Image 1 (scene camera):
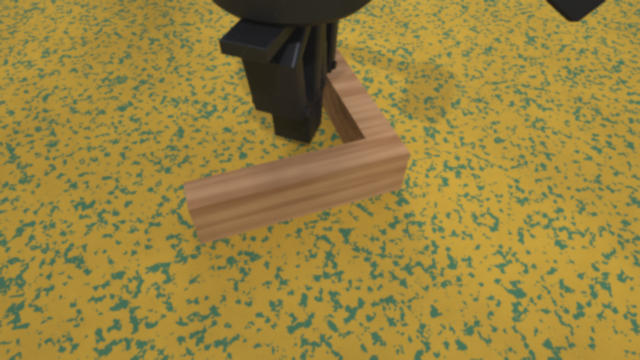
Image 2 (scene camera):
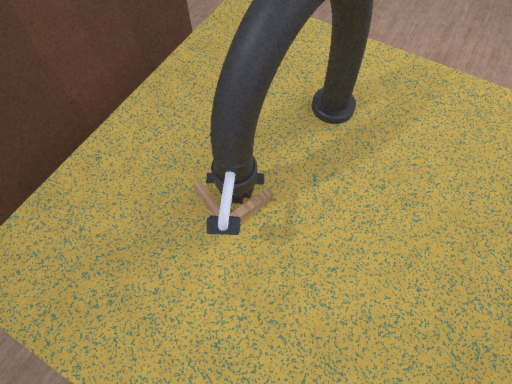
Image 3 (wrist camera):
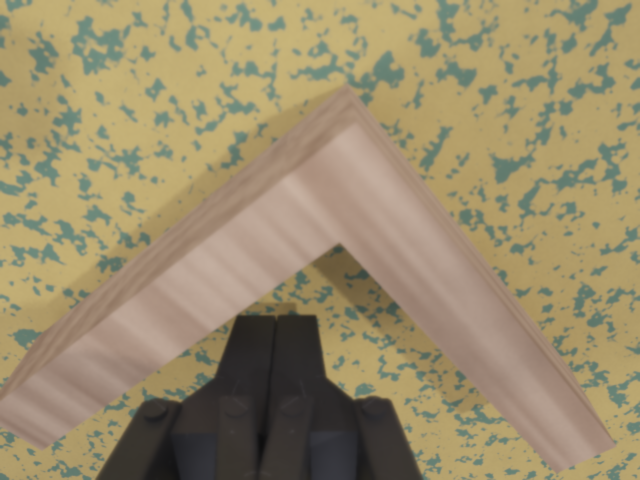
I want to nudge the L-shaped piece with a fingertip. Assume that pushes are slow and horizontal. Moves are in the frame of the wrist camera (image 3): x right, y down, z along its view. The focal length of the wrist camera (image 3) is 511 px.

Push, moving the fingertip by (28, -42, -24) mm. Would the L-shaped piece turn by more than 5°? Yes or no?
No

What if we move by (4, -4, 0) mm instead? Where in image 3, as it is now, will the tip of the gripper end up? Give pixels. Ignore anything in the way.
(295, 330)

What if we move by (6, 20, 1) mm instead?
(302, 425)
